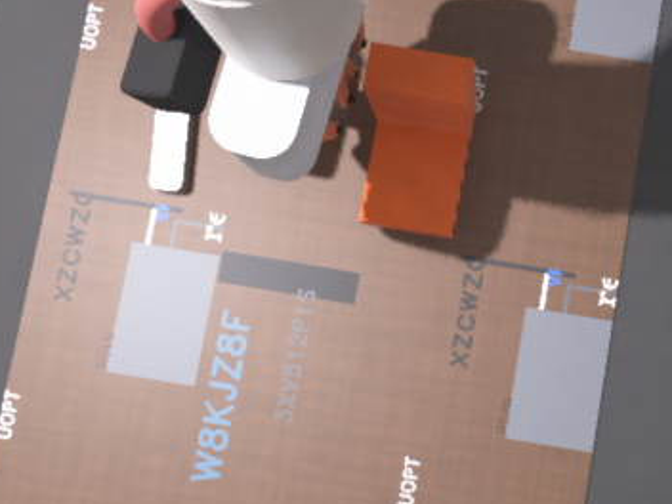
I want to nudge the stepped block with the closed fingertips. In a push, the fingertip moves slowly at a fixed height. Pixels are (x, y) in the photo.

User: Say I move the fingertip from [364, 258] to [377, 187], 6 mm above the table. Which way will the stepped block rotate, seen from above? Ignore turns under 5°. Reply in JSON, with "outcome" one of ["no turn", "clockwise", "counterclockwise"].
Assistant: {"outcome": "clockwise"}
